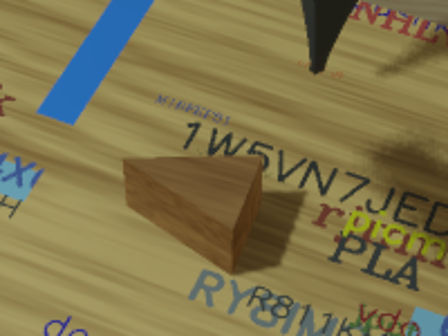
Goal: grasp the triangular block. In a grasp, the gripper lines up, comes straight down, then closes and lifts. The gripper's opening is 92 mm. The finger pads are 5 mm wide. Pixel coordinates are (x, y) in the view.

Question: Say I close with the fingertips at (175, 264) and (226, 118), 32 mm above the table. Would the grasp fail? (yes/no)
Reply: no
